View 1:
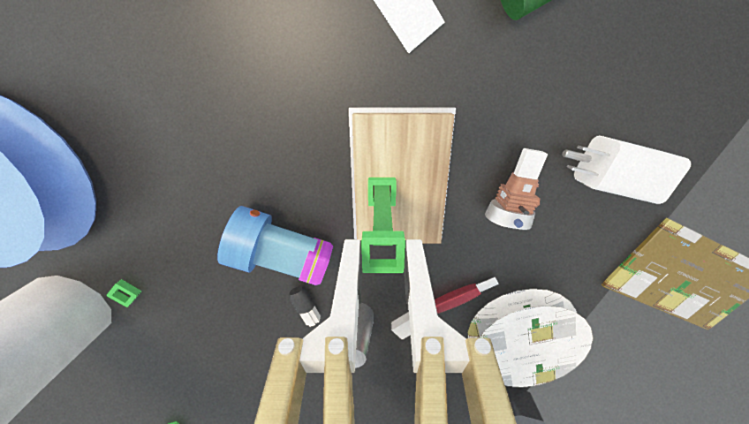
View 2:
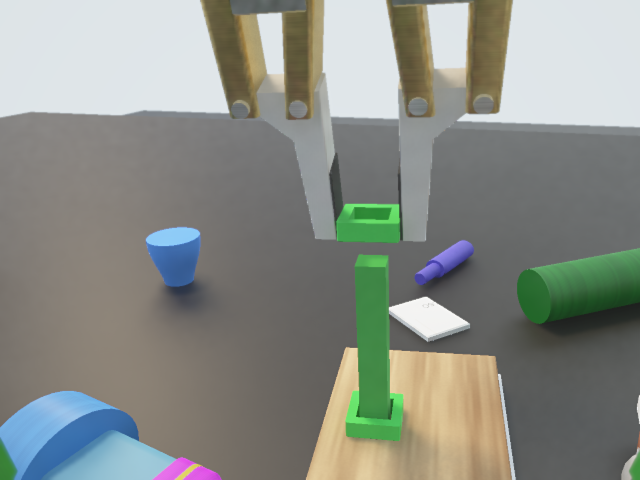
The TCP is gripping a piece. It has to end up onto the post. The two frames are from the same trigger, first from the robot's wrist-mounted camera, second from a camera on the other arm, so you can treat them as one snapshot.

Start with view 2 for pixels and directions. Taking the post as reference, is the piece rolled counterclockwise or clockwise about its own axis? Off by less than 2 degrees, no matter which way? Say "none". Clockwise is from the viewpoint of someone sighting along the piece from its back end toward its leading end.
none
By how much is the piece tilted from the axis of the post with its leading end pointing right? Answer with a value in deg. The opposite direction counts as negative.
0
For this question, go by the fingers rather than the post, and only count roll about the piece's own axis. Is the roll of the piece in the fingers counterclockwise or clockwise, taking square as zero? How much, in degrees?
0 degrees
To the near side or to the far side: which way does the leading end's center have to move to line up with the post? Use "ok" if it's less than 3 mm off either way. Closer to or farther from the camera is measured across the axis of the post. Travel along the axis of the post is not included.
ok
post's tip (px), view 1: [382, 237]
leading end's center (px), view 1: [383, 248]
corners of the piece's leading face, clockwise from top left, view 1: [362, 230], [404, 230], [402, 264], [363, 264]
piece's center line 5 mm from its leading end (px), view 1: [383, 254]
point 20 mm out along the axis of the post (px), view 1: [383, 262]
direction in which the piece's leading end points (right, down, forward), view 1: [0.00, -0.42, 0.91]
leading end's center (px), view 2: [371, 232]
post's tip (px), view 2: [371, 260]
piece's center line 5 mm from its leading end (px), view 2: [370, 216]
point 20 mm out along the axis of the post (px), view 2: [370, 197]
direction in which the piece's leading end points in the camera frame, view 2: [0.05, 0.94, 0.35]
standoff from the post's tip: 9.3 mm
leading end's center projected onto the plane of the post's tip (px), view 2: [371, 260]
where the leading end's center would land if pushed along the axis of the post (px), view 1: [382, 237]
